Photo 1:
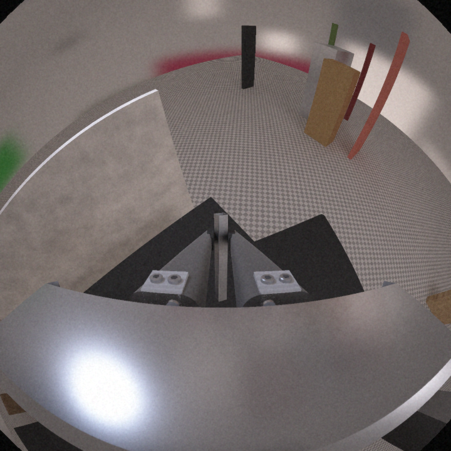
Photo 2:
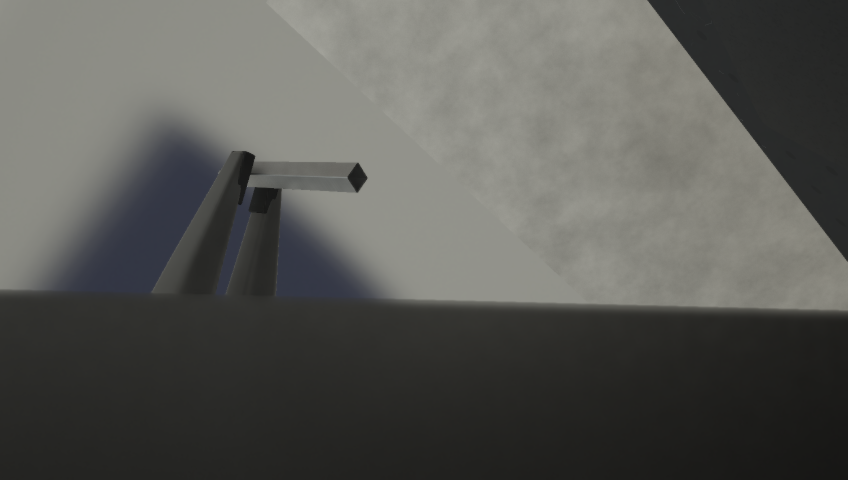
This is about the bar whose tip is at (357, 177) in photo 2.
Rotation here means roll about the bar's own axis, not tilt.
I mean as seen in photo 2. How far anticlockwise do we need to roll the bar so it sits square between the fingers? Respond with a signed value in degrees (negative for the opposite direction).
26
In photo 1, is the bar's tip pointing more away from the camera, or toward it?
Away
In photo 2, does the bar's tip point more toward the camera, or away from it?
Toward
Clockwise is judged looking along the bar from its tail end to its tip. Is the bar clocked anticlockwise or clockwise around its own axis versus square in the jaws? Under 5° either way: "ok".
Anticlockwise
